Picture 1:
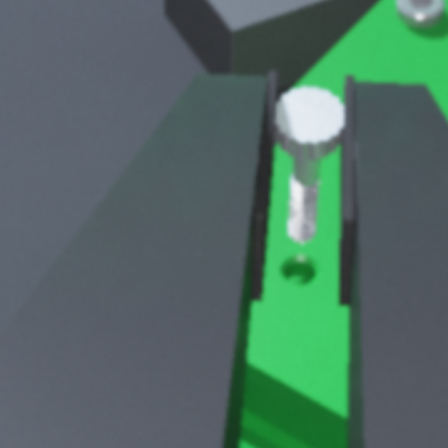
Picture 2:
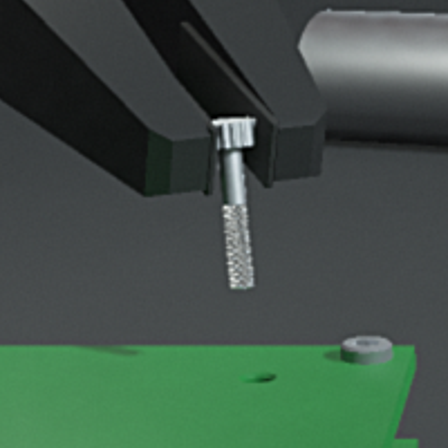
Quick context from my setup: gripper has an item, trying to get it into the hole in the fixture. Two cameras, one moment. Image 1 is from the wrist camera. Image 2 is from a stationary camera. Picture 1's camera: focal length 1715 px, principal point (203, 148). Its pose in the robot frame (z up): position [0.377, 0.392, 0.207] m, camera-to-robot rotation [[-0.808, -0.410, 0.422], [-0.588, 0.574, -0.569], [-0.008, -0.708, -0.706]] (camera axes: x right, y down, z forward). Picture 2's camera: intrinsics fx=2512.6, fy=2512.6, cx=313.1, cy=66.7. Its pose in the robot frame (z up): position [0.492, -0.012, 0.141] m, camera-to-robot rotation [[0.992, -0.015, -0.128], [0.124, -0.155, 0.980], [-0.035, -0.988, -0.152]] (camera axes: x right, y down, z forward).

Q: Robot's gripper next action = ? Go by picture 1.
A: Swing the item's tail end 6.9 deg away from the camera, pivoting on its tip. Shift the item 3.7 mm away from the camera. Then slide it straight in.
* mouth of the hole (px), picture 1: (300, 270)
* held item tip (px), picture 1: (302, 232)
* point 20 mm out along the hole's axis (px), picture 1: (306, 147)
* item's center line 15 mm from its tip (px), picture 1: (307, 147)
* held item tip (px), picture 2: (242, 286)
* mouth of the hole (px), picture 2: (257, 377)
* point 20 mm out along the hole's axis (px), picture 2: (250, 216)
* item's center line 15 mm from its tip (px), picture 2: (230, 164)
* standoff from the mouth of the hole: 10.5 mm
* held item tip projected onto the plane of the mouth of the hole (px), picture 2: (245, 370)
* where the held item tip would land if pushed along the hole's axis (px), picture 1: (299, 294)
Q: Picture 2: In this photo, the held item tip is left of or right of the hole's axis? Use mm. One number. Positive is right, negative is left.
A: -1.4
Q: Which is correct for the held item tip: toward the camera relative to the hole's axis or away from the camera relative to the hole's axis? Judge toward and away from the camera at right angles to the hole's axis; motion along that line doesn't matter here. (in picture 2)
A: away
